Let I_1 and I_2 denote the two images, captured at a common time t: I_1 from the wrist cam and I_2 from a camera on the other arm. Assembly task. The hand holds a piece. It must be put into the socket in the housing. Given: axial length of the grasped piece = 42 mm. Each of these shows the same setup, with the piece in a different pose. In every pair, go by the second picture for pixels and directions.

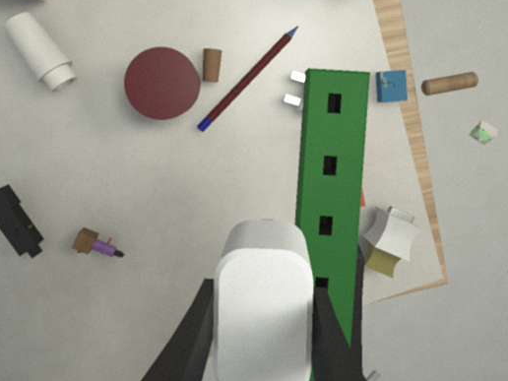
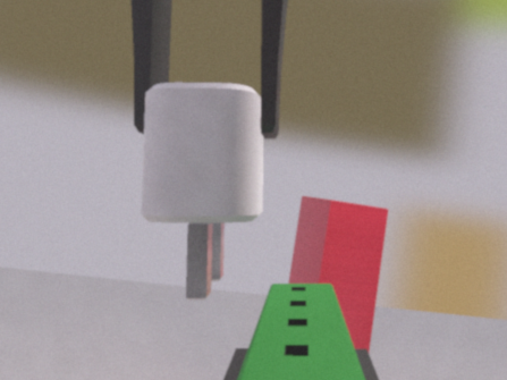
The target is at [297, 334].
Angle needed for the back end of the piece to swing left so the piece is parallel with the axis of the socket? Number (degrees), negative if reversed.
0
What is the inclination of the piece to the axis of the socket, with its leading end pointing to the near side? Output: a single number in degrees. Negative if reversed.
0
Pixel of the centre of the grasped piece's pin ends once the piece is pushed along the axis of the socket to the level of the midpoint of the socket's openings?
[205, 333]
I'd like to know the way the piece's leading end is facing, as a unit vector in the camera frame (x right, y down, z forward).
[0.00, 0.99, -0.10]

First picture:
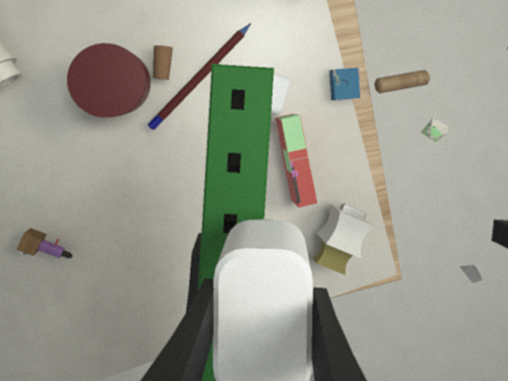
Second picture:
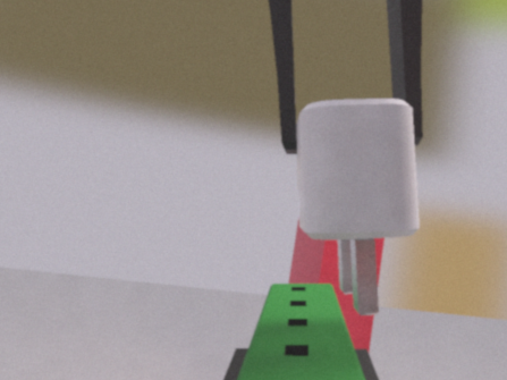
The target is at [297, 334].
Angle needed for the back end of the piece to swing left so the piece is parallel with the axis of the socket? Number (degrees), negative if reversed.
-2
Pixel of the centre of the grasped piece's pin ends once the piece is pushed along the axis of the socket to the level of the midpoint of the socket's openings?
[357, 333]
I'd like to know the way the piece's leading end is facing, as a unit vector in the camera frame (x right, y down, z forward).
[0.04, 0.99, -0.10]

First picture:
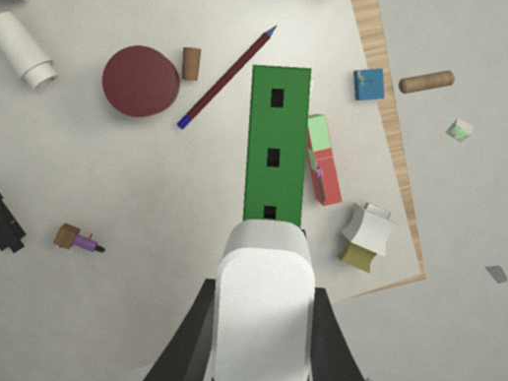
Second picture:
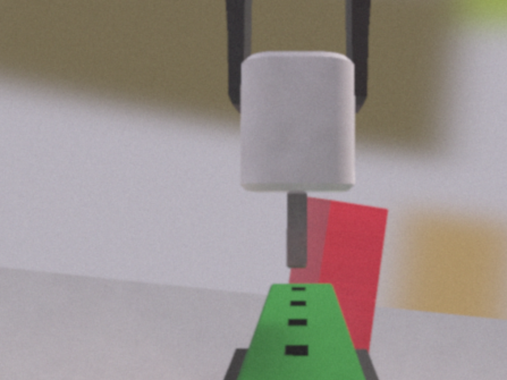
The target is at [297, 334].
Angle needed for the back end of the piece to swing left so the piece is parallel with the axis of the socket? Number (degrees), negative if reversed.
0
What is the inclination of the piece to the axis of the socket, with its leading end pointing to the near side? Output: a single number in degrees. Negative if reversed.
0
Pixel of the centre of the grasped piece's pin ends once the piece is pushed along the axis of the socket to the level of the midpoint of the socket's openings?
[297, 334]
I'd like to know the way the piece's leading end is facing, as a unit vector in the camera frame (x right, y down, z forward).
[0.00, 0.99, -0.10]

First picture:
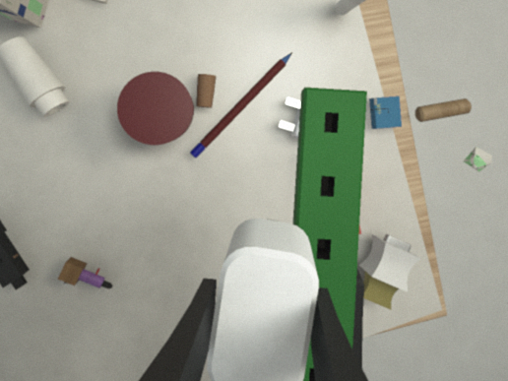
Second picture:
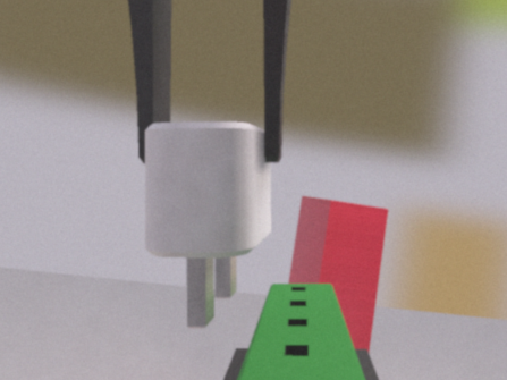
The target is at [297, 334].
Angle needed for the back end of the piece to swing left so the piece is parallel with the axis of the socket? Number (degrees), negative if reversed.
-1
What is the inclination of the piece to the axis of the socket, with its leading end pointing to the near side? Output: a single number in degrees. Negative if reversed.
-4
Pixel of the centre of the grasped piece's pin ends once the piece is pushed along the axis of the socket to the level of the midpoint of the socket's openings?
[214, 326]
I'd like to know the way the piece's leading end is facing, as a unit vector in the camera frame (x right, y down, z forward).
[0.01, 1.00, -0.03]
